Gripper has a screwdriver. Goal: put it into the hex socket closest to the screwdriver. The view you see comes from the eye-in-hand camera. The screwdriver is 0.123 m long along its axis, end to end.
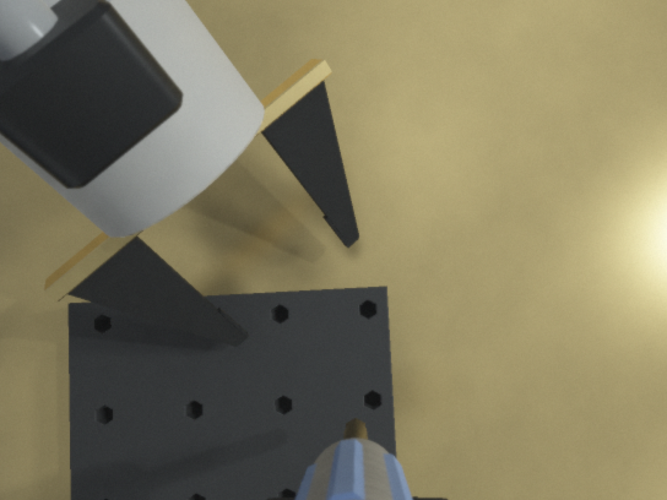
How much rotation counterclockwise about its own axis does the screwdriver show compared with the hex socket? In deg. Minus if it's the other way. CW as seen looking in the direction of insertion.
-3

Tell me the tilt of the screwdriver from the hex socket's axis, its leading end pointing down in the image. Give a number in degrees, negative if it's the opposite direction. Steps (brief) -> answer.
Leading end at [355, 428]
50 mm back along its center line: [355, 461]
If it were straight, that would be at [348, 462]
The difference has a component of 0.5 px up in the image
At about 3.51 px/mm, that's 0.5 / 3.51 = 0.1 mm
Its back end leans asin(0.1 / 50) = 0° that way
Answer: 0

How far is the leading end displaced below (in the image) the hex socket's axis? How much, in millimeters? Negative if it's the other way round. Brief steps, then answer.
Leading end at [355, 428], hex socket at [372, 400]
Gap along the axis ≈ 39.7 mm
Pushed straight in, it lands at [359, 411]
Its miss has a component of 11.3 px down in the image
Scale that way ≈ 2.17 px/mm
Offset = 11.3 / 2.17 = 5.2 mm
Answer: 5.2

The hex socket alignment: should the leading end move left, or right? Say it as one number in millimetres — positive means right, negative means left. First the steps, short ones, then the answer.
Leading end at [355, 428], hex socket at [372, 400]
Gap along the axis ≈ 39.7 mm
Pushed straight in, it lands at [359, 411]
Its miss has a component of 13.2 px left
Scale that way ≈ 2.15 px/mm
Offset = 13.2 / 2.15 = 6.1 mm
Answer: 6.1

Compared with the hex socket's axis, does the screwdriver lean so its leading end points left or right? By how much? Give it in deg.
left, 2°
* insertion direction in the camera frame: [0.00, 0.07, 1.00]
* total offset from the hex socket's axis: 8.1 mm
